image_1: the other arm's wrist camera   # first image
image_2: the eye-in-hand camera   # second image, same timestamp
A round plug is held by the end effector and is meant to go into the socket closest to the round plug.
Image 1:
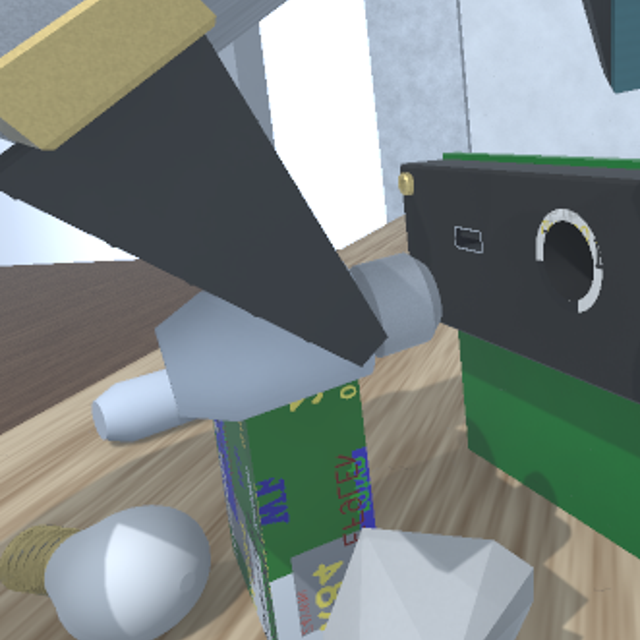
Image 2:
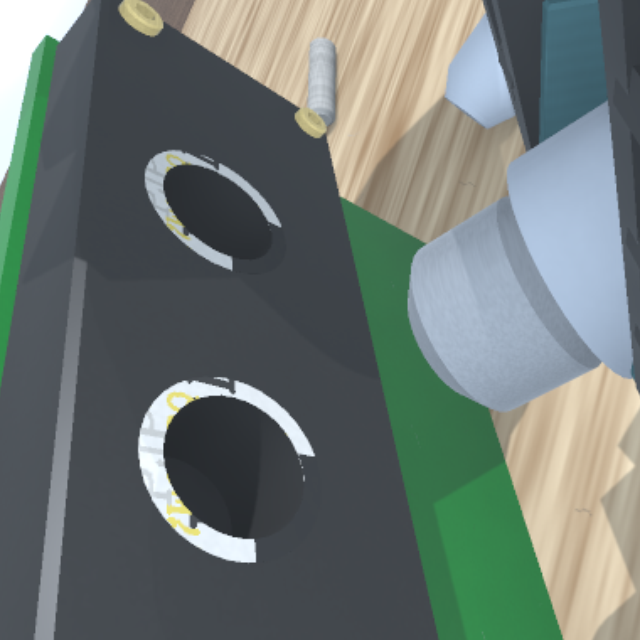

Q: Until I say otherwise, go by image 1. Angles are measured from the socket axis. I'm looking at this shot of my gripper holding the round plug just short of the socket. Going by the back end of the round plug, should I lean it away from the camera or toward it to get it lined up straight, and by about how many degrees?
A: Toward the camera, 7°
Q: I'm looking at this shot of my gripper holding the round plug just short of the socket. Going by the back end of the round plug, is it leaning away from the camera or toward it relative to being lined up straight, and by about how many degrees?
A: Away from the camera, 7°
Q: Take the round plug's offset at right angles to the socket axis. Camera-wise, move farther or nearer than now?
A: Nearer
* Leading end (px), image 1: (427, 293)
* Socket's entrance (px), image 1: (567, 261)
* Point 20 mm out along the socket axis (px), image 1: (485, 280)
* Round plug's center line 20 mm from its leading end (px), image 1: (315, 327)
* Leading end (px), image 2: (449, 338)
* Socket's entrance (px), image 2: (238, 463)
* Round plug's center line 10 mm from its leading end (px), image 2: (539, 288)
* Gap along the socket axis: 3.05 cm
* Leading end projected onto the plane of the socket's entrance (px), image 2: (248, 493)
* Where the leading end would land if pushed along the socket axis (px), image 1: (557, 262)
